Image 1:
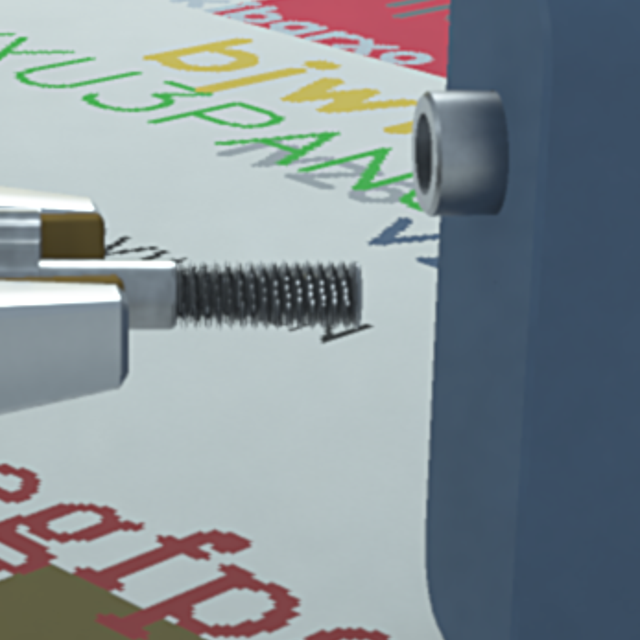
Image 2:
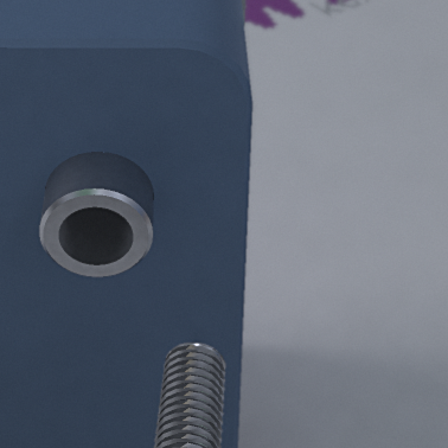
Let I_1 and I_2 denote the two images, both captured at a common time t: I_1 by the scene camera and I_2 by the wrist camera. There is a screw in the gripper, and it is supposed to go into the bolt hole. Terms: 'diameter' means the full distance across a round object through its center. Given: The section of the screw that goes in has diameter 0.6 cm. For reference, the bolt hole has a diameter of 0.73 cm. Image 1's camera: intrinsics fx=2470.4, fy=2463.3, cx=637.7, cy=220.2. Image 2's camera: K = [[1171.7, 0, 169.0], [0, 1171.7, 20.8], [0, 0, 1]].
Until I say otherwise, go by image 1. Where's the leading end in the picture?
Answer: [358, 294]
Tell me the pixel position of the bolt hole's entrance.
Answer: [423, 154]
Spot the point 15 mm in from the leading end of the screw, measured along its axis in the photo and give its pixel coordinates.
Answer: [178, 294]
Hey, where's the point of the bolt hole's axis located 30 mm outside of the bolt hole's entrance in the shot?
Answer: [74, 160]
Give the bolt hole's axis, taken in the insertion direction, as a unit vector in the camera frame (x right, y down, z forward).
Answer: [0.95, -0.03, 0.30]
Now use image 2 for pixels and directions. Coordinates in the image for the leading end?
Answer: [195, 363]
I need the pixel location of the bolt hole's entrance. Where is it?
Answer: [95, 236]
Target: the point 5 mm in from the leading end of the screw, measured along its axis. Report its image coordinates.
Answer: [191, 403]
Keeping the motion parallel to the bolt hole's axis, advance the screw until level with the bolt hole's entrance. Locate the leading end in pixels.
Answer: [193, 309]
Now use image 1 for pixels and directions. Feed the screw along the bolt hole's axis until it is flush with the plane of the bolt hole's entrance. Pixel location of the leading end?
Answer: [443, 291]
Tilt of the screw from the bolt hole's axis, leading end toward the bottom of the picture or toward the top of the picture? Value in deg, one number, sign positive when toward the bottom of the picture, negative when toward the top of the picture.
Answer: 2
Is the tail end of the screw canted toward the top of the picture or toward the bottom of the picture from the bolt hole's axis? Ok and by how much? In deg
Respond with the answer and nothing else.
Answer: up, 2°
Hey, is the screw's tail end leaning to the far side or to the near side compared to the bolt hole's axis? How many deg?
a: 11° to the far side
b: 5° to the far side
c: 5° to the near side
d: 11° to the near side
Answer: b
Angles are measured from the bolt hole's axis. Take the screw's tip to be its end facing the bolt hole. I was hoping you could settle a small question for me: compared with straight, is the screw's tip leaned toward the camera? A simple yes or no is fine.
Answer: Yes
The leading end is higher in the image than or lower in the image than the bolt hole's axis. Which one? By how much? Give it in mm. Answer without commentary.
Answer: lower, 12.0 mm
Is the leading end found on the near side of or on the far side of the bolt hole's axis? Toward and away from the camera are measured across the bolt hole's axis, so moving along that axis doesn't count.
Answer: near side
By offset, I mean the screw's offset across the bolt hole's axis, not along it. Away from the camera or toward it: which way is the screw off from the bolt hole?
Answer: toward
